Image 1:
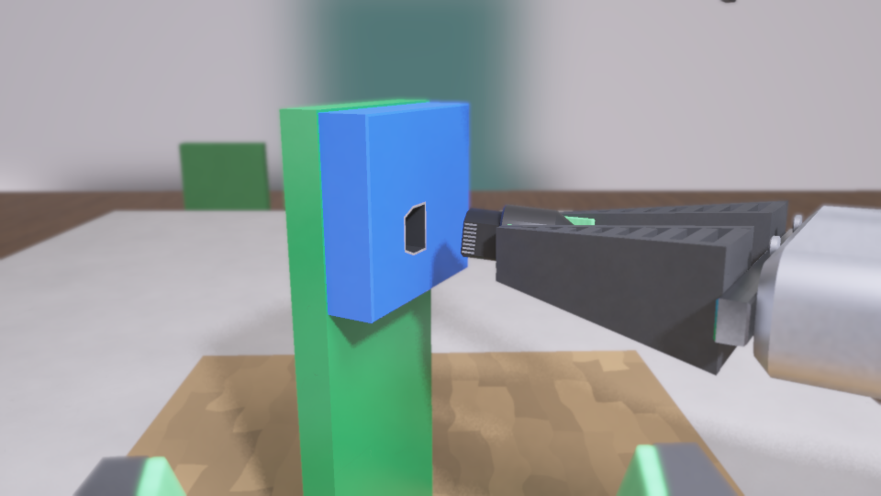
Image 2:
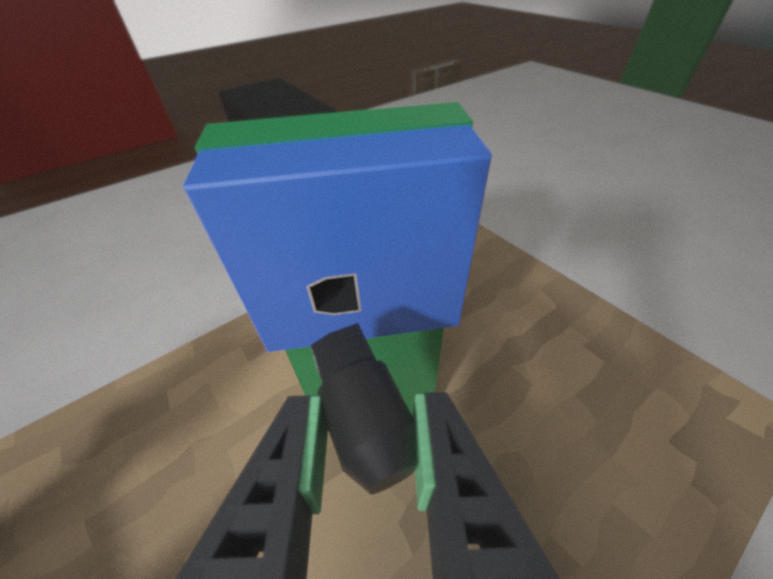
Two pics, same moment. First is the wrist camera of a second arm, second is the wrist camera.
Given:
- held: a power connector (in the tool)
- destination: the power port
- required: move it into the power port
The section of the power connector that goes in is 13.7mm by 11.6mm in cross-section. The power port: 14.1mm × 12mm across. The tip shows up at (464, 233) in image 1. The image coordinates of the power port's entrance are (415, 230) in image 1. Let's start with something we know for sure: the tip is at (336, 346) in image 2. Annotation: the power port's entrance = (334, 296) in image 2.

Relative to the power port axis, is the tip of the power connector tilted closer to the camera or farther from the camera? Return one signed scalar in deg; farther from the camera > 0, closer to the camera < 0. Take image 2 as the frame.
-3
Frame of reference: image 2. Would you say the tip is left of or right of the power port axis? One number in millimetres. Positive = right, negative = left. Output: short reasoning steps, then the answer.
Tip at (336, 346), power port at (334, 296)
Gap along the axis ≈ 17.0 mm
Pushed straight in, it lands at (333, 294)
Its miss has a component of 1.3 px left
Scale that way ≈ 3.7 px/mm
Offset = 1.3 / 3.7 = 0.4 mm
So: -0.4
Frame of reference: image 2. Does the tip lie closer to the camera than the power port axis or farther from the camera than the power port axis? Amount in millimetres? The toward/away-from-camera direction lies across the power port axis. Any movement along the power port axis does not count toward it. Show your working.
Image 2: tip at (336, 346), power port at (334, 296)
Image 1: tip at (464, 233), power port at (415, 230)
Let g be the gap along the axis, d the offset away from image 2's camera, and s the offset to the right in image 2
s ≈ -0.4 mm
In image 2 it looks 11.9 mm out along the axis: 0.73 g + 0.68 d = 11.9
In image 1 it looks -0.8 mm across the axis (down is positive): 0.99 d - 0.16 s = -0.8
Solving: g = 17.1 mm, d = -0.9 mm
So: closer, 0.9 mm
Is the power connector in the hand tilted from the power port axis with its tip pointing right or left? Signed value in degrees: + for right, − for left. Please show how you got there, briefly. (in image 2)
Tip at (336, 346)
30 mm back along its center line: (389, 471)
If it were straight, that would be at (343, 482)
The difference has a component of 47.2 px right
At about 5.39 px/mm, that's 47.2 / 5.39 = 8.8 mm
Its back end leans asin(8.8 / 30) = 17° that way, so its tip points left
So: -17
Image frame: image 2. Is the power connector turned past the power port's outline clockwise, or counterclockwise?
clockwise
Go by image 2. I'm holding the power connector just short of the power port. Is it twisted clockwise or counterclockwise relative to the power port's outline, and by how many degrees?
Clockwise, 3 degrees.
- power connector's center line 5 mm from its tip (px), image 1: (481, 235)
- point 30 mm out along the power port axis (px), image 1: (506, 241)
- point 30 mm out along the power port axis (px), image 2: (340, 397)
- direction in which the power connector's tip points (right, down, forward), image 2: [-0.42, -0.71, 0.56]
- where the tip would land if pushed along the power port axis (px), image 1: (414, 227)
